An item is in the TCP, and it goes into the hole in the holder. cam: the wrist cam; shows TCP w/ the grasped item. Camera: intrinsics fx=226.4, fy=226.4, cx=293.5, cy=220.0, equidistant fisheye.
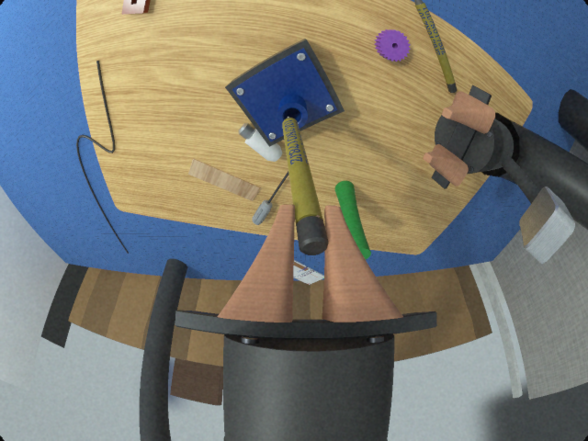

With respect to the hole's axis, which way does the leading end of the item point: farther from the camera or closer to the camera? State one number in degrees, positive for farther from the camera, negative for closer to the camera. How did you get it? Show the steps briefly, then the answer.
If it were straight, the item would be seen about 22° from end-on
It's seen about 22° from end-on
Its tail end leans 22 - 22 = 0°
Answer: 0
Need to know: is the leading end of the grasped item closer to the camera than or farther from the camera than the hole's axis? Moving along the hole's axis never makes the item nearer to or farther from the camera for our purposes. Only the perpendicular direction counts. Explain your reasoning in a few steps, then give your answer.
Leading end at [288, 117], hole at [292, 116]
Gap along the axis ≈ 8.5 mm
Pushed straight in, it lands at [288, 113]
Its miss has a component of 2.9 px closer to the camera
Scale that way ≈ 1.15 px/mm
Offset = 2.9 / 1.15 = 2.5 mm
Answer: Closer
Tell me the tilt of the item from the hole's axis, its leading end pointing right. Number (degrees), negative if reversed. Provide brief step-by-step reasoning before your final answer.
Leading end at [288, 117]
50 mm back along its center line: [295, 149]
If it were straight, that would be at [286, 149]
The difference has a component of 8.9 px right
At about 1.77 px/mm, that's 8.9 / 1.77 = 5.0 mm
Its tail end leans asin(5.0 / 50) = 6° that way, so its leading end points left
Answer: -6
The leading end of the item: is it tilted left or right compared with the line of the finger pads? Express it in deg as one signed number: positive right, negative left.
-7
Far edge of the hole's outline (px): [292, 124]
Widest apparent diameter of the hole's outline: 18 px
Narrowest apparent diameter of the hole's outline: 16 px
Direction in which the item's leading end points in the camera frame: [-0.10, -0.74, 0.66]
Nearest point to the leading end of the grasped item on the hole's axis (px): [292, 120]
